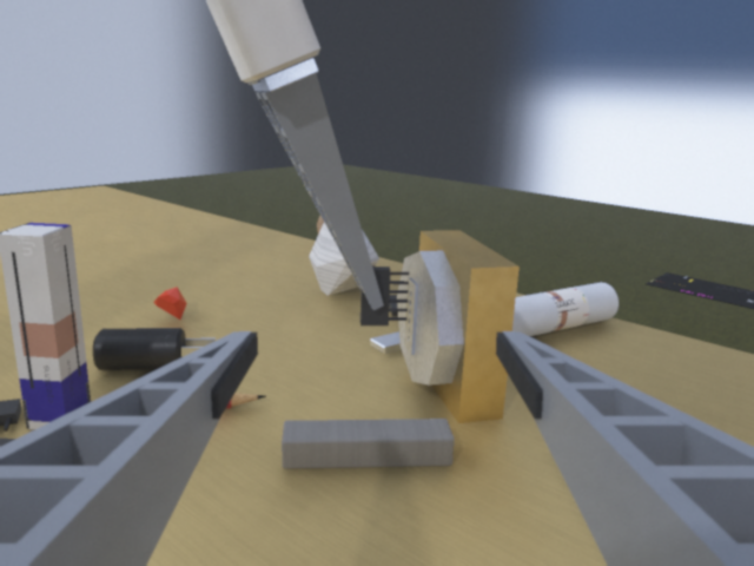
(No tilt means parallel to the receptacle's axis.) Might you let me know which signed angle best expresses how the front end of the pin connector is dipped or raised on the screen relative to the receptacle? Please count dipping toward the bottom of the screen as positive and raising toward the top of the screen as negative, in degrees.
+3°
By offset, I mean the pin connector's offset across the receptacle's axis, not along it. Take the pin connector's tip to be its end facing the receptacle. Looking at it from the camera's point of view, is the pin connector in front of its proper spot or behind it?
front
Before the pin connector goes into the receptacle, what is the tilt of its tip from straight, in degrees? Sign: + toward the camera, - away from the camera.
+8°
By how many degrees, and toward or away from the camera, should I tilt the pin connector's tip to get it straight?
8 degrees, away from the camera.
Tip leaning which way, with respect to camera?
Toward the camera.
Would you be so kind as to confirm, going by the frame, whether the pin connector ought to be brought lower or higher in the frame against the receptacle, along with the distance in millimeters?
Lower, 11 mm
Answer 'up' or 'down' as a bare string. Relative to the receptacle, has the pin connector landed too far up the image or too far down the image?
up
